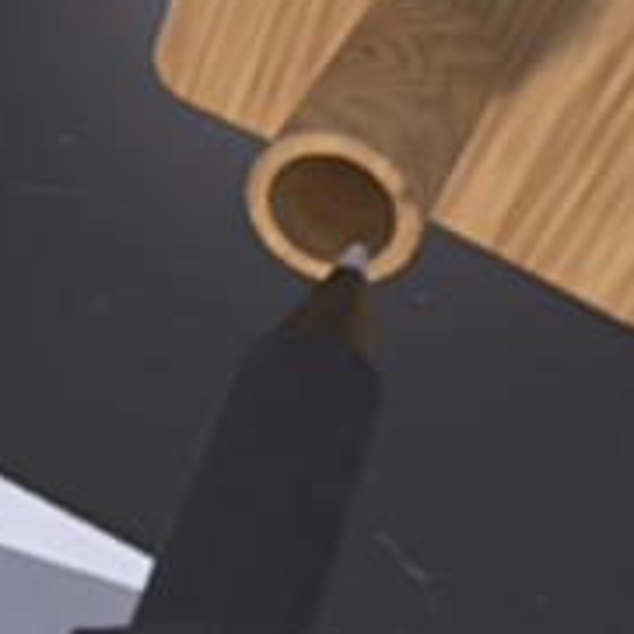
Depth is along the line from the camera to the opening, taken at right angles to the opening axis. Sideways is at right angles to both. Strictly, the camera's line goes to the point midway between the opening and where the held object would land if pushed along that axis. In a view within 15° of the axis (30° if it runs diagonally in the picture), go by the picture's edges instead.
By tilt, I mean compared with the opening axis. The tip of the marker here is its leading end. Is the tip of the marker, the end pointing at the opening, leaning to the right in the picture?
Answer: No

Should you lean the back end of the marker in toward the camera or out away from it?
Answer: away

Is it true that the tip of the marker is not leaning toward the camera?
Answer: Yes

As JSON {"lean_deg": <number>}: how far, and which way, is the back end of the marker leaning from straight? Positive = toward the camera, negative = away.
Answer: {"lean_deg": 3}

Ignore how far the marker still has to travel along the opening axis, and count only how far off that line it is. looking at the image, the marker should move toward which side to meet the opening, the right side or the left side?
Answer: the left side

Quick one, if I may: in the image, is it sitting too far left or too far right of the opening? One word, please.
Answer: right
